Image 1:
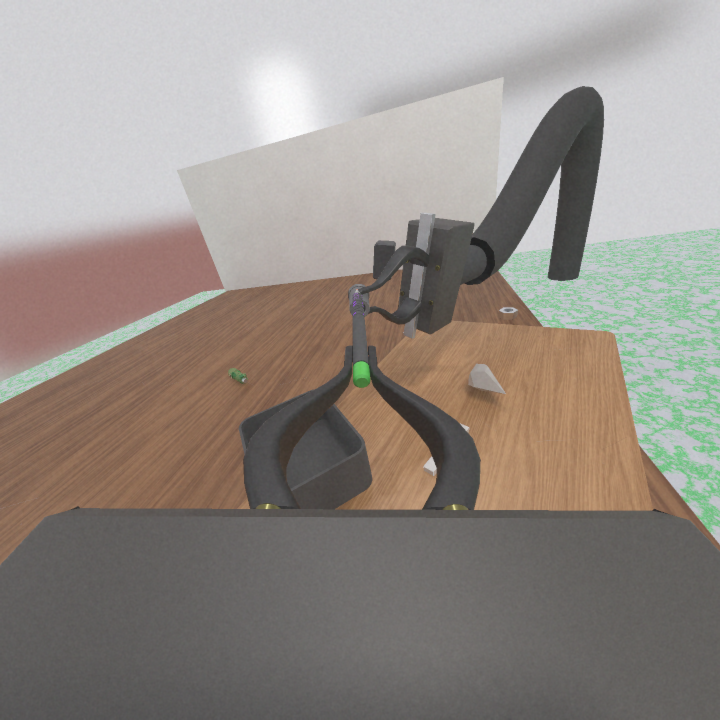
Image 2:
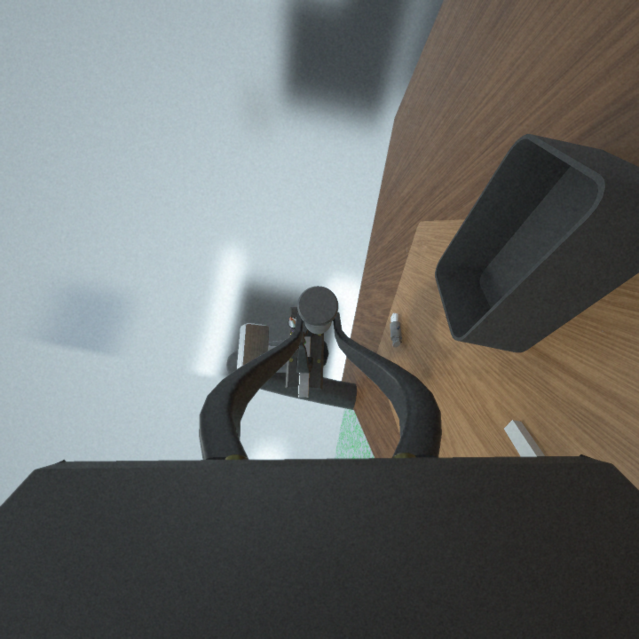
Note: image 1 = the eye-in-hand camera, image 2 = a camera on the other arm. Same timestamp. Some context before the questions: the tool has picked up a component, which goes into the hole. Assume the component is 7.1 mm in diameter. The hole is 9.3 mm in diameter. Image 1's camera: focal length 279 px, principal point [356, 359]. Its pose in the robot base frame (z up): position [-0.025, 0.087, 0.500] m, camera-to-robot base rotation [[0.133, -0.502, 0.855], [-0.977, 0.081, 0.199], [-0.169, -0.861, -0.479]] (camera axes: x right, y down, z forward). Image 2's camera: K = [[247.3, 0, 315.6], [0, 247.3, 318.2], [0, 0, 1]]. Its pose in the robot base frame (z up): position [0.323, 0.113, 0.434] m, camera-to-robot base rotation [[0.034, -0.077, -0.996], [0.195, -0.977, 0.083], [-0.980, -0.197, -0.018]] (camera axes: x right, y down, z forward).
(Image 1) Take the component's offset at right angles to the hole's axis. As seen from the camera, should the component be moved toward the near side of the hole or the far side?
far

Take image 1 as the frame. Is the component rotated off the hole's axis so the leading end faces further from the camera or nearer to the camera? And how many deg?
0 deg

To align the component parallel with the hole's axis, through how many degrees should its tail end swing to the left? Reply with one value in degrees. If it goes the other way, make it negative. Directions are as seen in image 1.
0

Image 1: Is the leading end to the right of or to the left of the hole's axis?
left

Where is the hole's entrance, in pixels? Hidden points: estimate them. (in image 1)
[359, 309]

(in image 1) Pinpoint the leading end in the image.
[357, 289]

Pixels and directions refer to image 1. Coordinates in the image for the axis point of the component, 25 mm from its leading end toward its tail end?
[357, 302]

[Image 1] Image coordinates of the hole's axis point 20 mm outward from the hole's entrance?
[360, 320]

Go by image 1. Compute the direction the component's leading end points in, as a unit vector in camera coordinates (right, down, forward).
[-0.01, -0.55, 0.84]

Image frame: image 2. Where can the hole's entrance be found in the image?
[318, 320]

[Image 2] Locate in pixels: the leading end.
[290, 317]

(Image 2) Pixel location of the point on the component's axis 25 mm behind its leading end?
[294, 325]

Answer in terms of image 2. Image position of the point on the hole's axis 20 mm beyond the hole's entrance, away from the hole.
[318, 327]

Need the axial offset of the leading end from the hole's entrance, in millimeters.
2

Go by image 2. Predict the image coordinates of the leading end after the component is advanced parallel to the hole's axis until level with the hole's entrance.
[290, 316]

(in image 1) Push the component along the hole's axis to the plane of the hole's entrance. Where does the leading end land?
[356, 288]

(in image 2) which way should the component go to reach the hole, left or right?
right
